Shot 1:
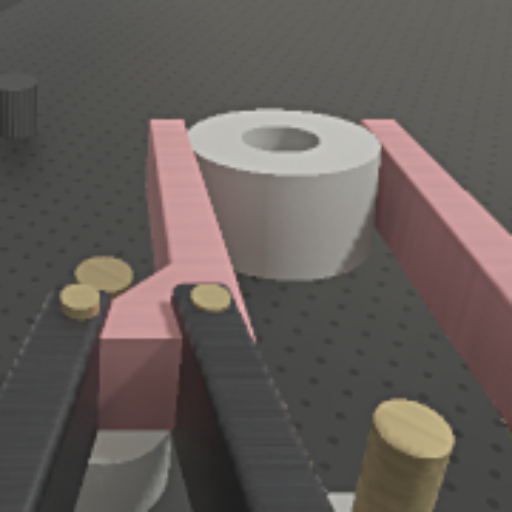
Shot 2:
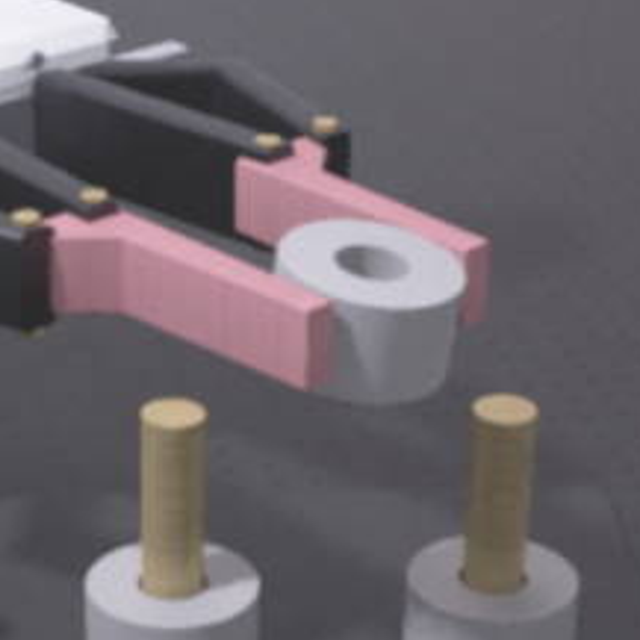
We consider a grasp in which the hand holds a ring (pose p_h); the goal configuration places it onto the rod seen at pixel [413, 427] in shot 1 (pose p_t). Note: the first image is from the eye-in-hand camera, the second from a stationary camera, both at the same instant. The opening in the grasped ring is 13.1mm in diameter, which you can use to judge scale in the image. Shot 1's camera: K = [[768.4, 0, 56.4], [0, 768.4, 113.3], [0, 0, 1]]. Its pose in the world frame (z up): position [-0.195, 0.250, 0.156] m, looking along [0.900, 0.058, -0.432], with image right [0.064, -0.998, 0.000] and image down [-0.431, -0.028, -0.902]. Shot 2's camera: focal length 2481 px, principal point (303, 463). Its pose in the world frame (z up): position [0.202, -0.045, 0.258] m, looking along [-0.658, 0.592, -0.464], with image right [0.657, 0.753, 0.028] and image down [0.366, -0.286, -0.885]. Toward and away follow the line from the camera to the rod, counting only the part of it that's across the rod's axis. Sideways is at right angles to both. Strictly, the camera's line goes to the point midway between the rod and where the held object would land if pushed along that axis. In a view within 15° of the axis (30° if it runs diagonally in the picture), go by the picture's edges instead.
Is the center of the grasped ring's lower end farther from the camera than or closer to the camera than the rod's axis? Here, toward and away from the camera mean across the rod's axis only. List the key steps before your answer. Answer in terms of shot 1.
Shot 1: lower end at (275, 235), rod at (413, 427)
Shot 2: lower end at (354, 358), rod at (173, 412)
Let g be the gap along the axis, d the offset away from shot 1's camera, and s the offset to the right in shot 1
s ≈ -26.4 mm
In shot 1 it looks 22.2 mm out along the axis: 0.73 g + 0.68 d + 0.09 s = 22.2
In shot 2 it looks 9.5 mm out along the axis: 0.89 g - 0.43 d - 0.13 s = 9.5
Solving: g = 16.0 mm, d = 19.0 mm
Final answer: Farther
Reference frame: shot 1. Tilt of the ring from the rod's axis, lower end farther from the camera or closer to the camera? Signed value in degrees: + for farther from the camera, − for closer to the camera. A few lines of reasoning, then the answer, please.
If it were straight, the ring would be seen about 57° from end-on
It's seen about 63° from end-on
Its rear end leans 63 - 57 = 6° farther from the camera, so its lower end points closer to the camera
Final answer: -6
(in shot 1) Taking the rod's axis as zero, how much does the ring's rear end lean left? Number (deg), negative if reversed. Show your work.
Lower end at (275, 235)
10 mm back along its center line: (278, 184)
If it were straight, that would be at (283, 187)
The difference has a component of 5.9 px left
At about 5.98 px/mm, that's 5.9 / 5.98 = 1.0 mm
Its rear end leans asin(1.0 / 10) = 6° that way, so its lower end points right
Final answer: +6
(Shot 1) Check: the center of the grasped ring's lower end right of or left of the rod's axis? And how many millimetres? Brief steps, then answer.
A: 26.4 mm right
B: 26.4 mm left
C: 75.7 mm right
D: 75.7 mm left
Lower end at (275, 235), rod at (413, 427)
Gap along the axis ≈ 15.9 mm
Pushed straight on, it lands at (265, 306)
Its miss has a component of 168.0 px left
Scale that way ≈ 6.36 px/mm
Offset = 168.0 / 6.36 = 26.4 mm
Final answer: B
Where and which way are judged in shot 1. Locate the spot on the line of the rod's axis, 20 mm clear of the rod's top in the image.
(441, 326)
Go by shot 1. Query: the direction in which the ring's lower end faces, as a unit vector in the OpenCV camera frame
[0.05, 0.95, 0.31]
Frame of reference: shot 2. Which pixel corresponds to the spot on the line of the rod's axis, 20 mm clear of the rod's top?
(173, 309)
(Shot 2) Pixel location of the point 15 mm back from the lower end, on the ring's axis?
(368, 280)
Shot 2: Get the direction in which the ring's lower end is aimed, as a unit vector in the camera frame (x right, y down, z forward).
[-0.15, 0.85, 0.51]
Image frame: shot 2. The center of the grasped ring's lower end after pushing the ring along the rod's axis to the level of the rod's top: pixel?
(350, 440)
